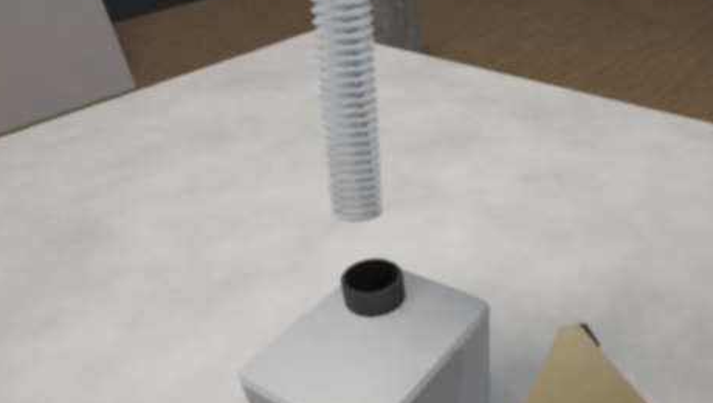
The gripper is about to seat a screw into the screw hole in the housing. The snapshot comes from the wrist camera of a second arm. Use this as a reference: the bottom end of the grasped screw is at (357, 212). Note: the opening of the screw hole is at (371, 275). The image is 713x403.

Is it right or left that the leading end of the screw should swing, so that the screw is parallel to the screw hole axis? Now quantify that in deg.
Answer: 6° right
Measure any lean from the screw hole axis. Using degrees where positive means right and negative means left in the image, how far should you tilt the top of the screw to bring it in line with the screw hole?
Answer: -6°
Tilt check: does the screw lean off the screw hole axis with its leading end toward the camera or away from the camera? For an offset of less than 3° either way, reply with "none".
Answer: toward
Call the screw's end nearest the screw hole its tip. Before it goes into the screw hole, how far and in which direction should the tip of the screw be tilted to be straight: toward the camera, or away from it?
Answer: 8° away from the camera
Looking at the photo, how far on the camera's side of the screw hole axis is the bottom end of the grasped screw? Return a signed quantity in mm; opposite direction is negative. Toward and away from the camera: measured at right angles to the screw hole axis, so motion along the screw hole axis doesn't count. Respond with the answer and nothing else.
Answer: -8.7
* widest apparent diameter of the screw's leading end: 49 px
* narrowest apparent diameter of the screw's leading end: 18 px
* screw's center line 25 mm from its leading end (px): (351, 128)
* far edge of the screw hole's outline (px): (368, 260)
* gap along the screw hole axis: 17.6 mm
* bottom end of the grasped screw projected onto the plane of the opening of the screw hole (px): (365, 260)
